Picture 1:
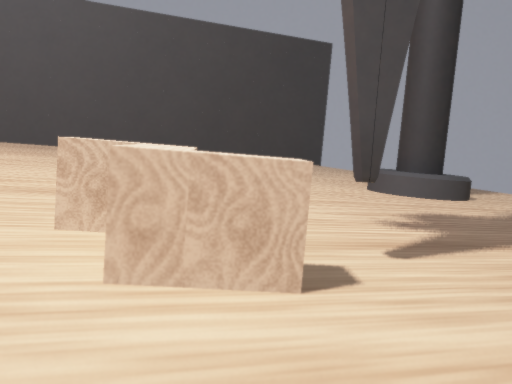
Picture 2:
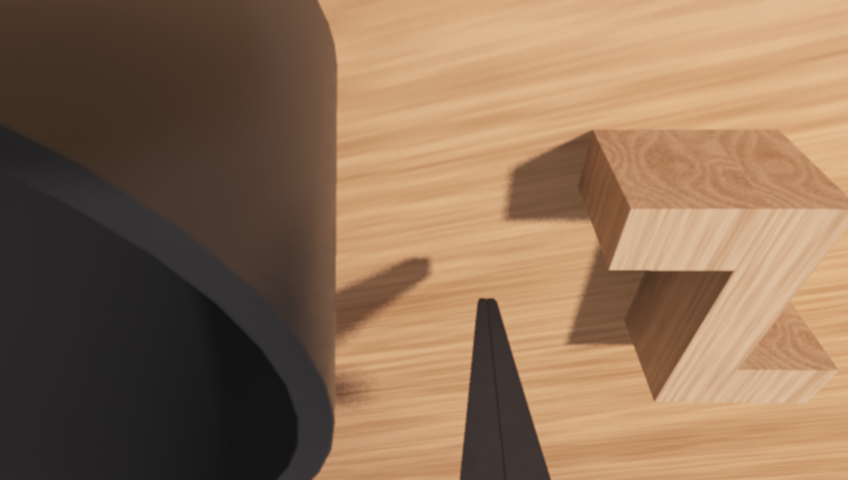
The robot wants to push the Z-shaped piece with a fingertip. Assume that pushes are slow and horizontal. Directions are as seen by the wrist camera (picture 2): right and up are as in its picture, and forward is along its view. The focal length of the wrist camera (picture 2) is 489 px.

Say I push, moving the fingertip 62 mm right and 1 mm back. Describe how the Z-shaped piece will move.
It slides along with almost no turn.

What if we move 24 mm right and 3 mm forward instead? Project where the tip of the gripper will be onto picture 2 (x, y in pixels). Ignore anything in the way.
[577, 304]

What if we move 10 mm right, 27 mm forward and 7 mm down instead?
[506, 316]
